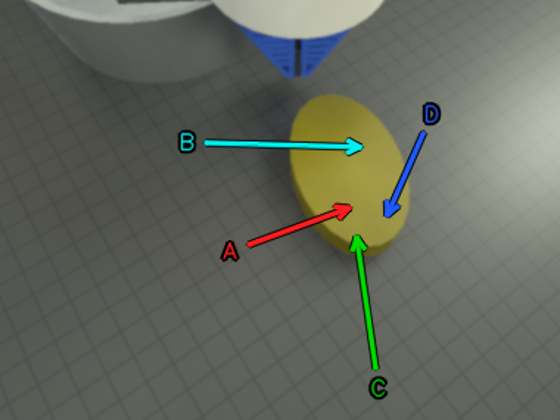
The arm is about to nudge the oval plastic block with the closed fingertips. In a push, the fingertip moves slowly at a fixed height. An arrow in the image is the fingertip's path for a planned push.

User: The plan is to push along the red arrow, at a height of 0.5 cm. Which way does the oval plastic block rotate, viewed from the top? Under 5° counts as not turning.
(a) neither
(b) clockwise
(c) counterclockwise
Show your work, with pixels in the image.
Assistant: The push goes from (249, 244) to (348, 208).
In the image, it goes mostly right.
The center of mass is at (346, 172).
The push's line passes below the center of mass.
Pushing right, below the center of mass, turns it counterclockwise.
Answer: c
